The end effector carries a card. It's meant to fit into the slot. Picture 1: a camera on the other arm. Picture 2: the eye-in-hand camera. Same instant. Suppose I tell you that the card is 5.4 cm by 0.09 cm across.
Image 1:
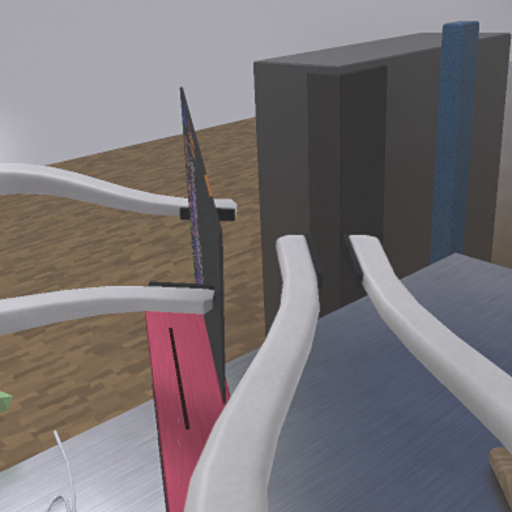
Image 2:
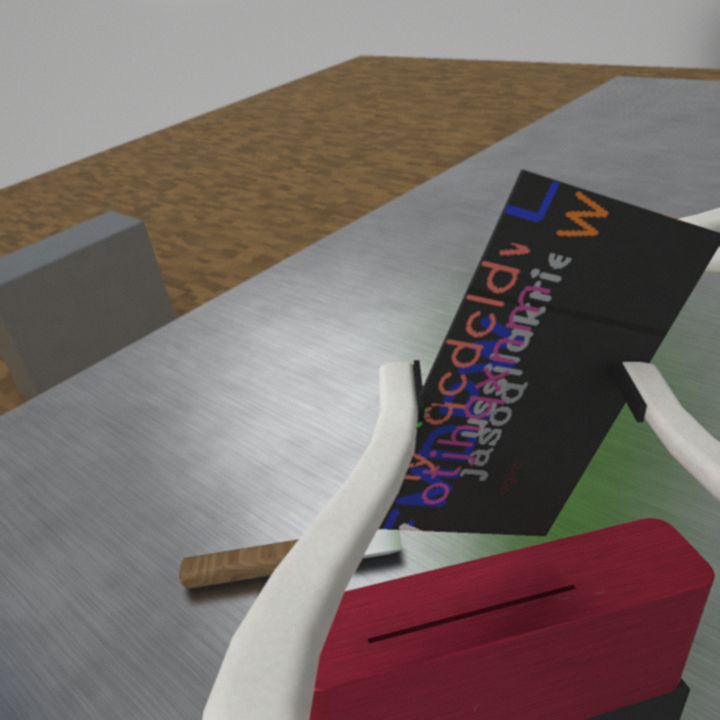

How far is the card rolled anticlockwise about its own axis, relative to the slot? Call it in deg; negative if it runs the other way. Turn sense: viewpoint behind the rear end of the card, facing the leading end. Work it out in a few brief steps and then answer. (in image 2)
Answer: Across its leading end, its midline runs from (365, 528) to (540, 535)
Matched to the slot, that would run from (364, 526) to (541, 537)
So it's rolled about 1° anticlockwise
Final answer: +1
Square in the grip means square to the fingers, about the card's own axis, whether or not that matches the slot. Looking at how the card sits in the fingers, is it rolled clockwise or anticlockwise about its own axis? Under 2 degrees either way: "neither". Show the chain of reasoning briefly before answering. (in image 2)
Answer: Across its leading end, its midline runs from (365, 528) to (540, 535)
Square in the fingers, that would run from (359, 503) to (553, 559)
So it's rolled about 20° anticlockwise
Final answer: anticlockwise
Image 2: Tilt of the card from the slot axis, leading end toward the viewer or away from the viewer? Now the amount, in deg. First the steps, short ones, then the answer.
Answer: If it were straight, the card would be seen about 47° from end-on
It's seen about 56° from end-on
Its rear end leans 56 - 47 = 9° away from the viewer, so its leading end points toward the viewer
Final answer: toward, 9 degrees
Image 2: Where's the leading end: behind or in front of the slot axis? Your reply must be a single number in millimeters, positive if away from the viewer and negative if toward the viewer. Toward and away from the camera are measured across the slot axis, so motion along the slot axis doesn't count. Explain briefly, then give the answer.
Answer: Image 2: leading end at (458, 532), slot at (475, 612)
Image 1: leading end at (208, 333), slot at (178, 373)
Let g be the gap along the axis, d the offset away from image 2's camera, and s the offset to the right in image 2
s ≈ -6.0 mm
In image 2 it looks 17.9 mm out along the axis: 0.66 g + 0.75 d + 0.02 s = 17.9
In image 1 it looks 12.4 mm out along the axis: 0.75 g - 0.28 d - 0.59 s = 12.4
Solving: g = 15.6 mm, d = 10.3 mm
Final answer: +10.3
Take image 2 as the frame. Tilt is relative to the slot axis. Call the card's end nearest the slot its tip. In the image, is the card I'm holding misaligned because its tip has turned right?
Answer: No
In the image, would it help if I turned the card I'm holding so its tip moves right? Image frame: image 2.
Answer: Yes
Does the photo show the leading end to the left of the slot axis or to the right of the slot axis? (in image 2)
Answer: left
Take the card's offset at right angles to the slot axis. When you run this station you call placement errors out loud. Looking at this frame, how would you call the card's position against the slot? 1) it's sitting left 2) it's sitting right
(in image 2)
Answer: 1
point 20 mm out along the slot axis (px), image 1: (174, 328)
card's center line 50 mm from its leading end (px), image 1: (203, 243)
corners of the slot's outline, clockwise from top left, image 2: (370, 637), (570, 585), (573, 589), (372, 642)
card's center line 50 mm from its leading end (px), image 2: (549, 359)
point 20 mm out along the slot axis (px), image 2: (482, 552)
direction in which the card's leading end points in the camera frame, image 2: [-0.34, 0.84, 0.42]
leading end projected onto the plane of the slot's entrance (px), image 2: (454, 577)
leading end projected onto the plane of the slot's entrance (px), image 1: (210, 368)
